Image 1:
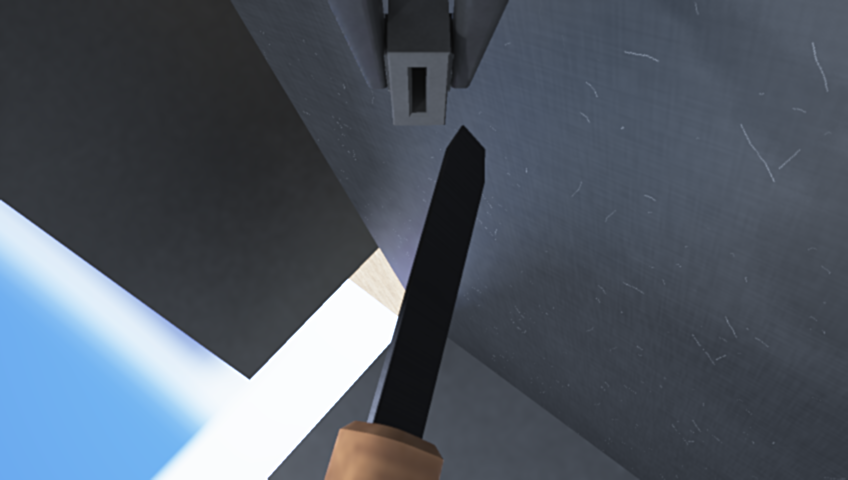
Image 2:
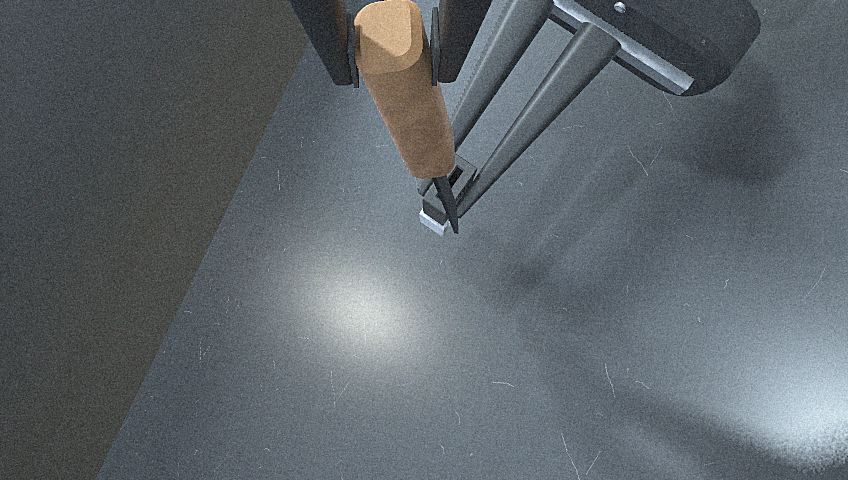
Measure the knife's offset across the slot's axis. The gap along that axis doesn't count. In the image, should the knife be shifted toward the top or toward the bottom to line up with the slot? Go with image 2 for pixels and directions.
Toward the top
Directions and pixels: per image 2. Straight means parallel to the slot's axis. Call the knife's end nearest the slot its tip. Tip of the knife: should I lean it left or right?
Left.
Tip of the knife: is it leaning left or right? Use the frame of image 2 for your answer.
Right.
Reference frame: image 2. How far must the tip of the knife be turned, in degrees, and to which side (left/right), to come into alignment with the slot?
9.7 degrees, left
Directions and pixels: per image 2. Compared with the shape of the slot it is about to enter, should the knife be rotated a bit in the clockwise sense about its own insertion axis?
Yes
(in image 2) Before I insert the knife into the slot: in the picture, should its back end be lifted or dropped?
Dropped
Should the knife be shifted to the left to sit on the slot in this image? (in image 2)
Yes
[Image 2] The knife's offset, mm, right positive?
2.8 mm
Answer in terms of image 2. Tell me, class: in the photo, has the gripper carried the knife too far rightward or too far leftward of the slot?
It has carried it too far rightward.
